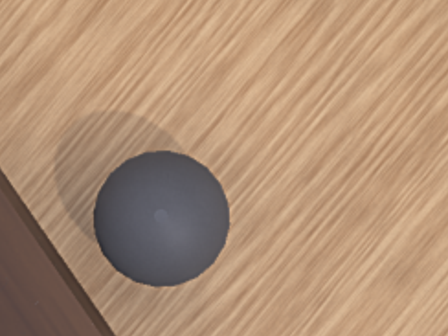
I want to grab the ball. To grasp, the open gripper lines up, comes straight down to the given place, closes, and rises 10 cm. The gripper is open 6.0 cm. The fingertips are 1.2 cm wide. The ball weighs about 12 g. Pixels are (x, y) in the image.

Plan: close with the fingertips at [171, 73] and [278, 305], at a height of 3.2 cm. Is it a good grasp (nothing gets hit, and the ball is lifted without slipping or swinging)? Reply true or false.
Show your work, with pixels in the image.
Way in: clear.
Between the pads: nothing. They close 0.2 cm short of it.
Answer: false
